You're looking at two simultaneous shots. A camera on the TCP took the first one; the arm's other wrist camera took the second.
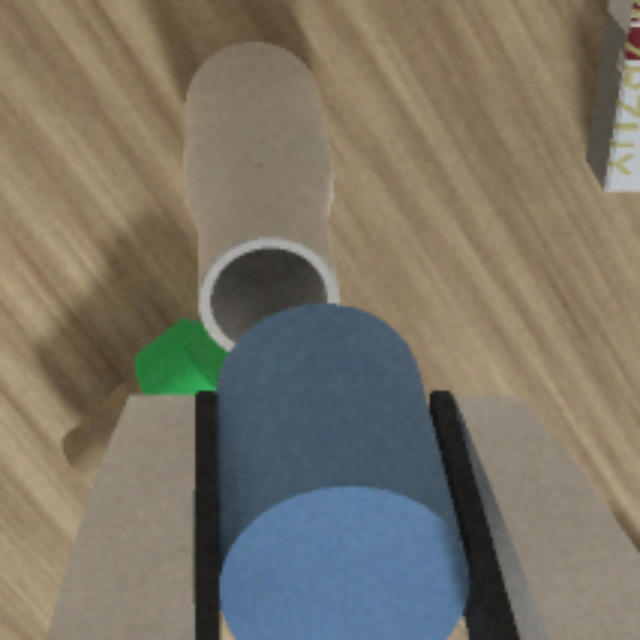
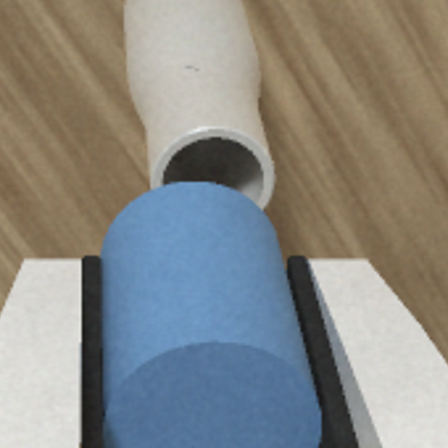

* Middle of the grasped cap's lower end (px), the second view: (189, 259)
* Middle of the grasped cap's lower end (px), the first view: (318, 393)
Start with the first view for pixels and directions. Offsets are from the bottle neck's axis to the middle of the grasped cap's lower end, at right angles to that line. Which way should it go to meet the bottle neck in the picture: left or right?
Left
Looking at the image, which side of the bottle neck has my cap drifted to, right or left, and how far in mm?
Right, 4 mm
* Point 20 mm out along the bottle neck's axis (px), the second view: (227, 263)
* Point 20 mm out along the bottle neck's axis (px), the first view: (276, 391)
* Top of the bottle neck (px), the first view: (268, 301)
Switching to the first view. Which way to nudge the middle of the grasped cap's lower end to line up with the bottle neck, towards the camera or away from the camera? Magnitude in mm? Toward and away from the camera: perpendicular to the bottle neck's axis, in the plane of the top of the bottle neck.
1 mm towards
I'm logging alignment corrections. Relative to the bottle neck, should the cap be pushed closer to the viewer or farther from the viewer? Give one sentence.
It should be pushed closer to the viewer.
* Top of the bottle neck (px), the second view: (212, 183)
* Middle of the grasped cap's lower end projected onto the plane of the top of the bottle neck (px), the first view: (307, 303)
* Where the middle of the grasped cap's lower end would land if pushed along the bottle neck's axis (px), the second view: (179, 181)
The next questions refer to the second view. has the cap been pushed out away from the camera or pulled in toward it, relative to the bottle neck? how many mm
pulled in toward the camera, 1 mm
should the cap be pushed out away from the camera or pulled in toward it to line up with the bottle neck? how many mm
pushed out away from the camera, 1 mm
